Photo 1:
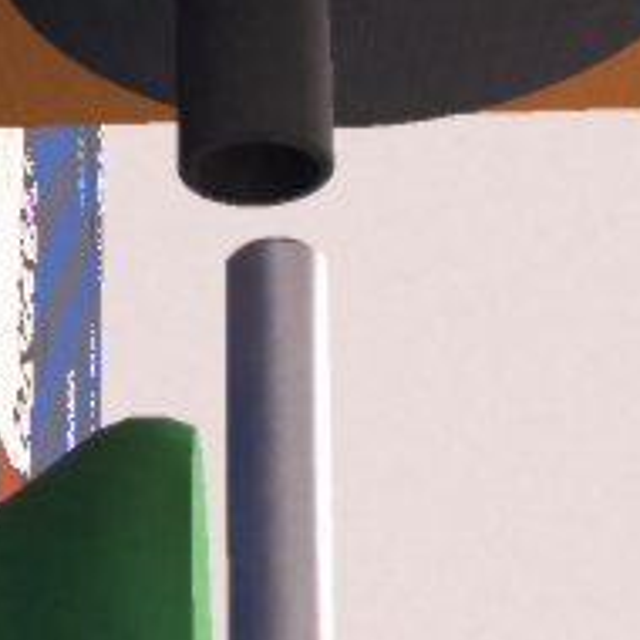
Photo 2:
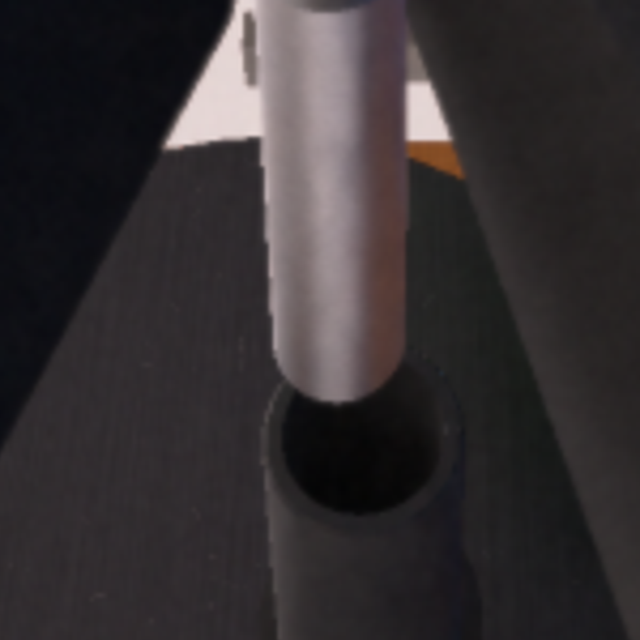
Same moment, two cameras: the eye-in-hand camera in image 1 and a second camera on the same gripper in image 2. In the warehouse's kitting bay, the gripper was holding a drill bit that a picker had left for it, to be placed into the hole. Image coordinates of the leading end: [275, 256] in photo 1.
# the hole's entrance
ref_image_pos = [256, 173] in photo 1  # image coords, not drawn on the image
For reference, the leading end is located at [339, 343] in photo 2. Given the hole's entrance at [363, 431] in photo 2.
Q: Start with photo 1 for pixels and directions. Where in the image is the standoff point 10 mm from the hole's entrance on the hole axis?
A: [258, 250]

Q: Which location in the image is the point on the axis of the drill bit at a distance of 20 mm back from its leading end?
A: [277, 409]

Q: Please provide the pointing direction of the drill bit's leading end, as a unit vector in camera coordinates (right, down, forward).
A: [-0.01, -0.98, 0.22]

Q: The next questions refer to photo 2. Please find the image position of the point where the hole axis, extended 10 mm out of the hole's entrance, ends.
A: [360, 367]

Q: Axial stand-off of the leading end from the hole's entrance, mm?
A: 10 mm

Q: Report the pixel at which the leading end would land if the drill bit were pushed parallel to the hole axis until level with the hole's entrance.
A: [342, 404]

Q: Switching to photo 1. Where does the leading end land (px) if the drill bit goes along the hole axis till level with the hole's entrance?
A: [272, 182]

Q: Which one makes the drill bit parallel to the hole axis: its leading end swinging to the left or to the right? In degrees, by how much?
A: left, 1°

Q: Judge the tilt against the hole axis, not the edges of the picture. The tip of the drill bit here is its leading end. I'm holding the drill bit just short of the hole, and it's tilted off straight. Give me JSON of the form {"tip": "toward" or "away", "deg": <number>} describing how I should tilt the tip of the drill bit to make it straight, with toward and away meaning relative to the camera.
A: {"tip": "toward", "deg": 3}

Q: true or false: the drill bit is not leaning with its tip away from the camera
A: false

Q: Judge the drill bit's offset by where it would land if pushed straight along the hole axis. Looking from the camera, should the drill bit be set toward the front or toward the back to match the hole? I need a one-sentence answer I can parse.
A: It should be set toward the front.

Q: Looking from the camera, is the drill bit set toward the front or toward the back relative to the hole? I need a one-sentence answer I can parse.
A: It is set toward the back.
